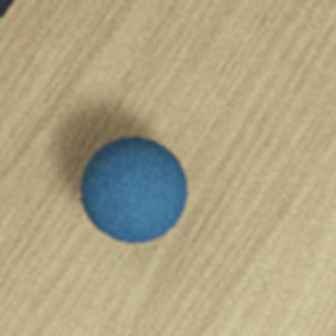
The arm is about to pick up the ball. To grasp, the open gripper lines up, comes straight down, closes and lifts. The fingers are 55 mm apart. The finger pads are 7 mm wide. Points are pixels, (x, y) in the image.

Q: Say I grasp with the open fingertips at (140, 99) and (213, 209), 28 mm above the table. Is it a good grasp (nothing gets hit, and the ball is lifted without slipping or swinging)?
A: No
